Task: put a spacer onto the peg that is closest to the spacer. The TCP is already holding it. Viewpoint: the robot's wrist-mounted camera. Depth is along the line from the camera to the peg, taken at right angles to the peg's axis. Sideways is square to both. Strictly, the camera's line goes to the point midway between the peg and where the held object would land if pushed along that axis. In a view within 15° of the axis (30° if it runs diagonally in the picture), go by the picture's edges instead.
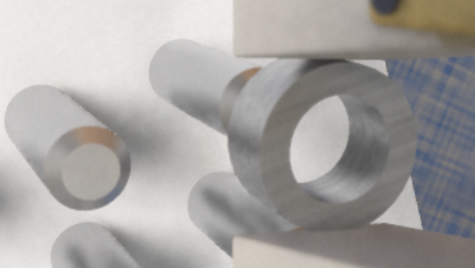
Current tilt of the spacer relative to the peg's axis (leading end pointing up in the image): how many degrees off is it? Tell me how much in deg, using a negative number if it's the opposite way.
-1
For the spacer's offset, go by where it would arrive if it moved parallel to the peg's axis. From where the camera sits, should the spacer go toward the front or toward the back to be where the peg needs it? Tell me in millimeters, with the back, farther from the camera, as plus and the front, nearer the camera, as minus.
-3.3 mm
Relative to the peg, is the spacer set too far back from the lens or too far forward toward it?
Too far back from the lens, 3.3 mm.
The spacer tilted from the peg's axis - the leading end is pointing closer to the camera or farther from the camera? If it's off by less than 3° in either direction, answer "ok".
ok
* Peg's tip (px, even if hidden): (263, 110)
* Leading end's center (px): (303, 132)
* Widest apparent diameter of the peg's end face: 55 px
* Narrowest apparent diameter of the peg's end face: 50 px
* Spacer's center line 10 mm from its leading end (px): (335, 147)
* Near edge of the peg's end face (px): (240, 99)
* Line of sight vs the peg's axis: 24°
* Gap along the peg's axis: 7.8 mm
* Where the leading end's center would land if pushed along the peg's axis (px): (281, 122)
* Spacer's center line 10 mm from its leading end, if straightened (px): (334, 147)
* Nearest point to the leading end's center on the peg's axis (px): (284, 120)
